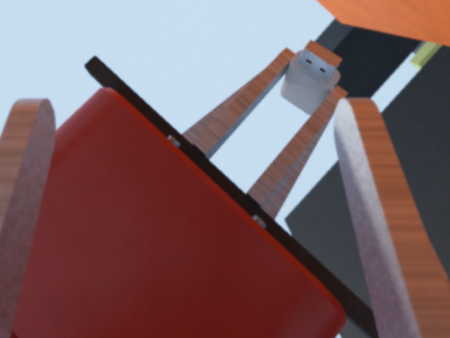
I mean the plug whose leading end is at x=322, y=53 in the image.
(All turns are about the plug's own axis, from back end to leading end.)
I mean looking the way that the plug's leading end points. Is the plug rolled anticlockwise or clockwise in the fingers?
Clockwise
